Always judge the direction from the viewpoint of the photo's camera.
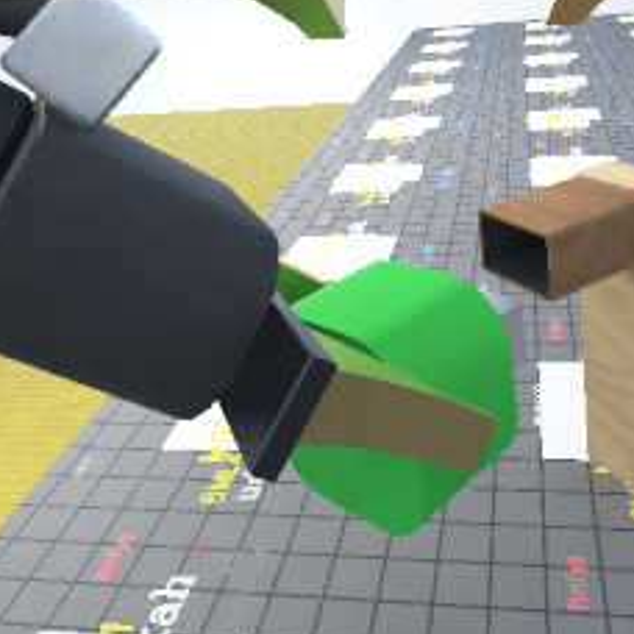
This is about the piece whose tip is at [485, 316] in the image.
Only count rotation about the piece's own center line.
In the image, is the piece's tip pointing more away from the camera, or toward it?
away
